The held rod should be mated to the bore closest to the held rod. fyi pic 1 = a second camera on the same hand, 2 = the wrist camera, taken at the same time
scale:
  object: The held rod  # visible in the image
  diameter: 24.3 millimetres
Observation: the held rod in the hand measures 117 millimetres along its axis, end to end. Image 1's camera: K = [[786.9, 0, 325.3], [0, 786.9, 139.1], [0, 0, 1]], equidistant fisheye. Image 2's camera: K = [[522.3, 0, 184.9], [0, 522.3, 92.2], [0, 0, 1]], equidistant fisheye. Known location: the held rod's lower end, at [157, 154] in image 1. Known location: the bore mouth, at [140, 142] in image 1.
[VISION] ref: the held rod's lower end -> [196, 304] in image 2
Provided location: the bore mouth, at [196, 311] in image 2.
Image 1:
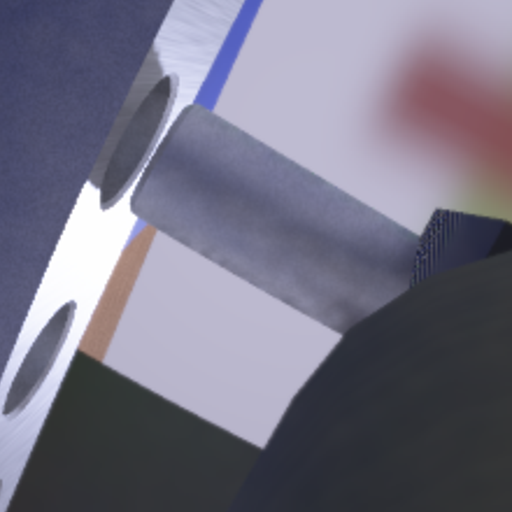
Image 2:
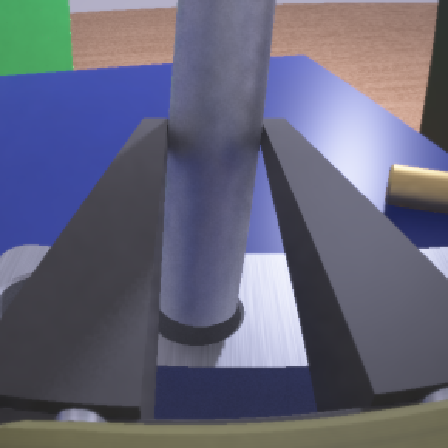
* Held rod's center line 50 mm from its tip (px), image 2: [212, 152]
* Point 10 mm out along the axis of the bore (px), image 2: [196, 288]
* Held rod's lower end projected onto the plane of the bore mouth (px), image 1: [137, 143]
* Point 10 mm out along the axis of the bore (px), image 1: [185, 166]

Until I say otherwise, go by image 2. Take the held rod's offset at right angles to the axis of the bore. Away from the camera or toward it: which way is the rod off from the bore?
toward
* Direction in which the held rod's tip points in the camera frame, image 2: [-0.08, 0.97, 0.24]
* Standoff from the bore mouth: 4.5 mm
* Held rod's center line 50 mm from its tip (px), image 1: [382, 286]

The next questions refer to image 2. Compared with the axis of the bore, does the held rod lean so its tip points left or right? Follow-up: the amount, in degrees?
Left, 4 degrees

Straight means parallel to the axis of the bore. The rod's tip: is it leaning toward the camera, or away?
toward

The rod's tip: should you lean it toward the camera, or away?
away
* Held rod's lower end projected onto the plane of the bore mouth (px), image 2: [196, 315]

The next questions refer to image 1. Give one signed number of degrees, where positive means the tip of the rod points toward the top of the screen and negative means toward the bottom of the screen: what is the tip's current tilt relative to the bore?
3

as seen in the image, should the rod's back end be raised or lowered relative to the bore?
it should be raised.
